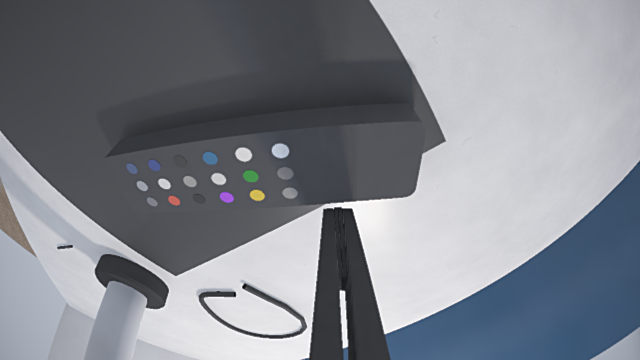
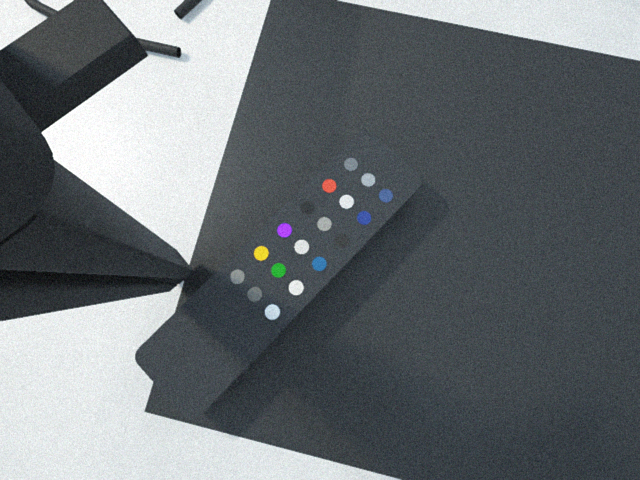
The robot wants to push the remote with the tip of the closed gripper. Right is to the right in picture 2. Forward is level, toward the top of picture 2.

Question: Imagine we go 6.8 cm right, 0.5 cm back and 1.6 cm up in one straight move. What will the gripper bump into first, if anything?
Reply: The remote
